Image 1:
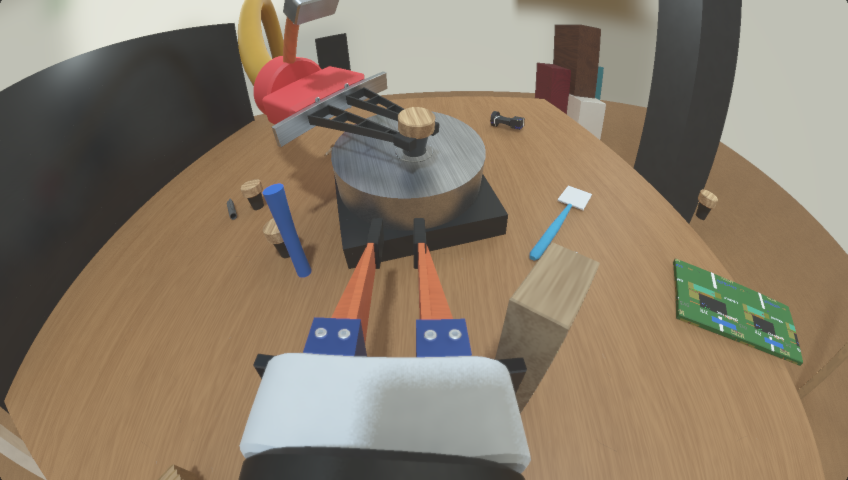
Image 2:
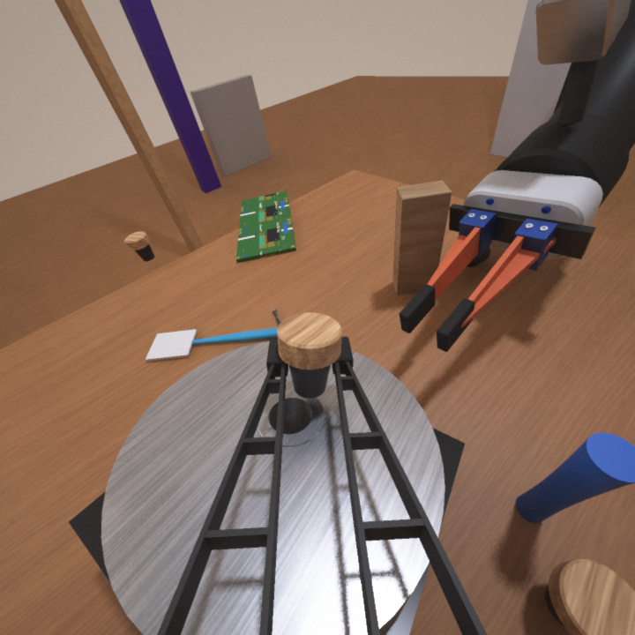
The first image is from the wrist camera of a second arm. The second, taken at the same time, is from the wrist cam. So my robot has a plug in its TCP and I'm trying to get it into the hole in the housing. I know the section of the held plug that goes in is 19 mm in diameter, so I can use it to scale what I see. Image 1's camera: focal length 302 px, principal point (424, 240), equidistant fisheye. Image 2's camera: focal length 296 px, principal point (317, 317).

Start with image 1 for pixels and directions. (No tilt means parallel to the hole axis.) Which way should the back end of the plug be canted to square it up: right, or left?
It should be canted left.
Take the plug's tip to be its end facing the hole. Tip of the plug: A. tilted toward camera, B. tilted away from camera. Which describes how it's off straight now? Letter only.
B
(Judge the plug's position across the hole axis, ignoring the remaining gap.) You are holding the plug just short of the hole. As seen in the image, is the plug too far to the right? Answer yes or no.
Yes
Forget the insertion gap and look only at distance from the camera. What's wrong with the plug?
Too close to the camera.
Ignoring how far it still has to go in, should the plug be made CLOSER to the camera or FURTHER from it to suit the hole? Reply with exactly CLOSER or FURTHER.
FURTHER
